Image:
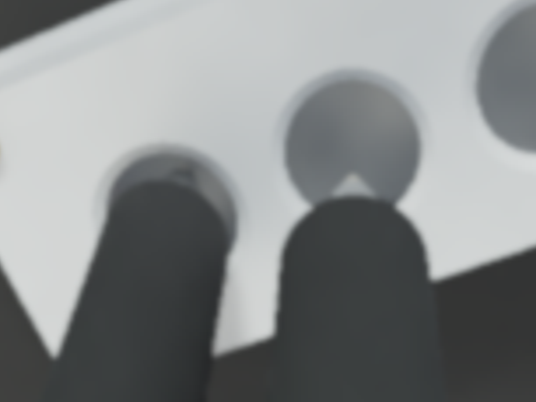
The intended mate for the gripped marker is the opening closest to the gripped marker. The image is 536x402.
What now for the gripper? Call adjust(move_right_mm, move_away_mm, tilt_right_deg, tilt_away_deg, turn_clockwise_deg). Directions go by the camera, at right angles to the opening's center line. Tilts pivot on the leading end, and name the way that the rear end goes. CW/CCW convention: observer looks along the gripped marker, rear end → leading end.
adjust(0.0, -0.5, 0, 0, 0)

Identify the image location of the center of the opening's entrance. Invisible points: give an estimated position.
(352, 157)

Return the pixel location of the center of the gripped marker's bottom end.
(352, 182)

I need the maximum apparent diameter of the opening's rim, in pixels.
146

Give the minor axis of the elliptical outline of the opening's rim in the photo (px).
139

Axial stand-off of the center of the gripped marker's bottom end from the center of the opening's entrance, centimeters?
0.79 cm

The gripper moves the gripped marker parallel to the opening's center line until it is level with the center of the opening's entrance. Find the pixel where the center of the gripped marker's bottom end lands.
(352, 160)

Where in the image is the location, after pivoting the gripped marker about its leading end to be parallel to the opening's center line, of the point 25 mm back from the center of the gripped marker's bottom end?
(353, 258)
